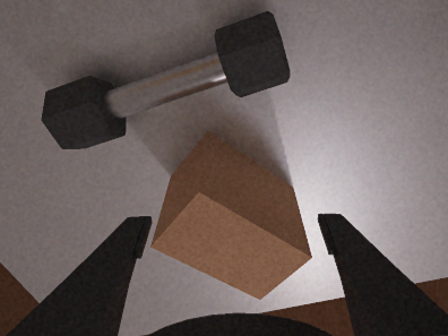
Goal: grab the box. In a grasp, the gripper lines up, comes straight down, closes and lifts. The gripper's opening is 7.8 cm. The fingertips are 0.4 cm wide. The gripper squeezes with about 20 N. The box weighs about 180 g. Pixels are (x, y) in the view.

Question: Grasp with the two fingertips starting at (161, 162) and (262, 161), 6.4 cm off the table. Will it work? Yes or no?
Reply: No
